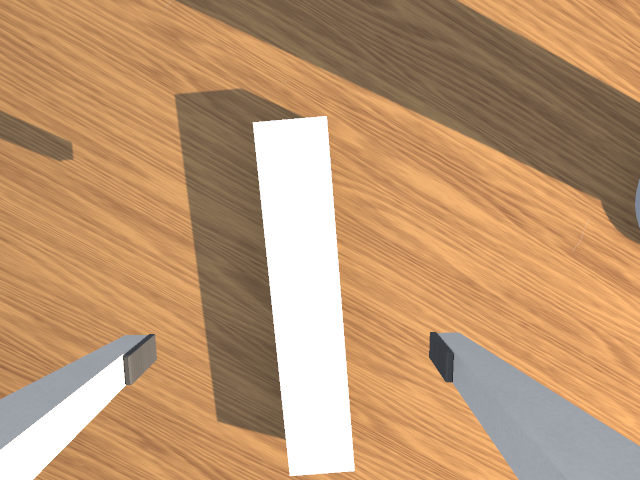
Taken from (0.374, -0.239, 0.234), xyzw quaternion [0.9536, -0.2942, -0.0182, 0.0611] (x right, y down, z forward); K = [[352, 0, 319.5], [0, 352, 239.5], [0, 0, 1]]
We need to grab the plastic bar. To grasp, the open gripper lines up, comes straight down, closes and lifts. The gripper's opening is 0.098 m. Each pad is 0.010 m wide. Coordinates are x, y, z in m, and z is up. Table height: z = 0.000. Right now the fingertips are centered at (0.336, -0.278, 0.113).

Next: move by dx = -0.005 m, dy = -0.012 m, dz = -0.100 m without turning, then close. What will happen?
It's held firmly, and lifts cleanly.

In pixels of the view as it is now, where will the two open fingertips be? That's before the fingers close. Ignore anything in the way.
(233, 299) and (385, 298)
